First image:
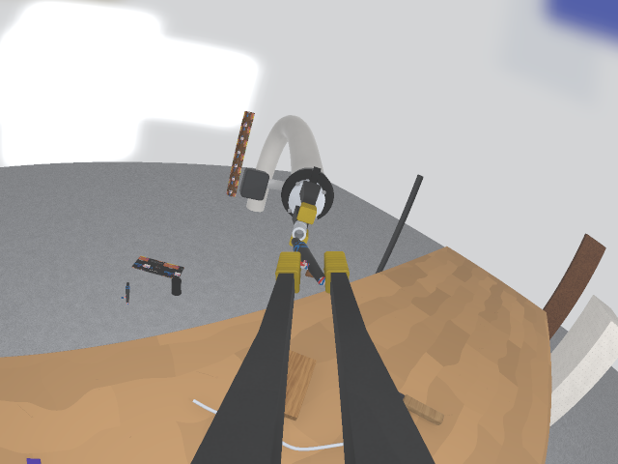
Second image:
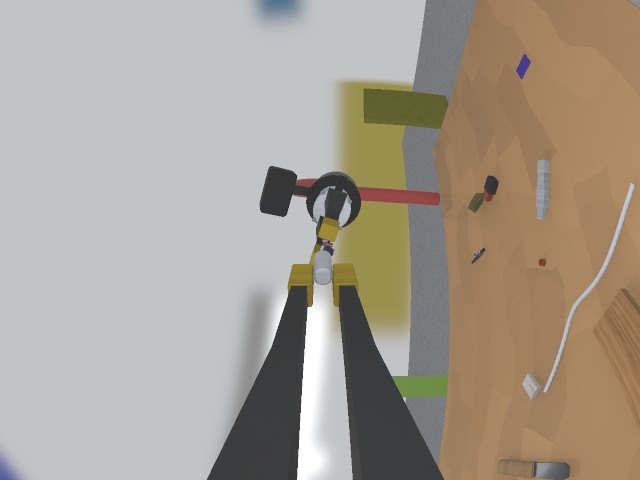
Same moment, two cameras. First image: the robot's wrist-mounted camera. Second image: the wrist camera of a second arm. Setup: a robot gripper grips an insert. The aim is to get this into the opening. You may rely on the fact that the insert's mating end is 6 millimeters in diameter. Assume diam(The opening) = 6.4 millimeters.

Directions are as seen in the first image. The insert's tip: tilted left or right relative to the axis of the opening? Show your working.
Tip at [295, 241]
50 mm back along its center line: [320, 277]
If it were straight, that would be at [288, 273]
The difference has a component of 31.6 px right
At about 2.08 px/mm, that's 31.6 / 2.08 = 15.2 mm
Its tail end leans asin(15.2 / 50) = 18° that way, so its tip points left
So: left

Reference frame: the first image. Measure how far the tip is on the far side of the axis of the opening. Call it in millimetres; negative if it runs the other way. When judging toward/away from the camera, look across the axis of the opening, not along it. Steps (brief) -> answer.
The first image: tip at [295, 241], opening at [299, 234]
The second image: tip at [328, 252], opening at [322, 257]
Let g be the gap along the axis, d the offset away from the first image's camera, and s the offset to the right in the first image
s ≈ -1.4 mm
In the first image it looks 4.9 mm out along the axis: 0.29 g + 0.96 d + 0.01 s = 4.9
In the second image it looks 3.3 mm out along the axis: 0.41 g - 0.1 d - 0.91 s = 3.3
Solving: g = 5.8 mm, d = 3.4 mm
So: 3.4
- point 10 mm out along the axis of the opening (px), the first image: [298, 238]
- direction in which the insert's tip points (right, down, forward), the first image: [-0.28, -0.32, 0.90]
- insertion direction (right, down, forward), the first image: [0.02, -0.27, 0.96]
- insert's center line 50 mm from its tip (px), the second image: [324, 246]
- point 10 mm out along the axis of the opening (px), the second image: [322, 251]
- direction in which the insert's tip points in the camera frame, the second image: [0.03, 0.05, -1.00]
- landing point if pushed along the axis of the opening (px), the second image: [328, 256]
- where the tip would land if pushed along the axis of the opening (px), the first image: [296, 238]
